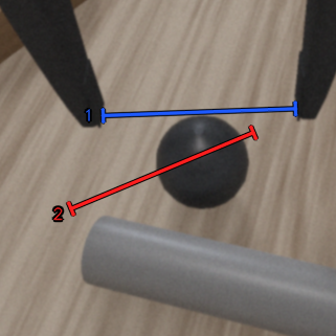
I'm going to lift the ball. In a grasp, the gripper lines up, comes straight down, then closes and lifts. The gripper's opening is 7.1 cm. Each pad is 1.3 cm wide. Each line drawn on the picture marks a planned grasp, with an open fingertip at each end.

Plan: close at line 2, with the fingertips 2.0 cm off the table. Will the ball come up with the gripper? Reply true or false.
true
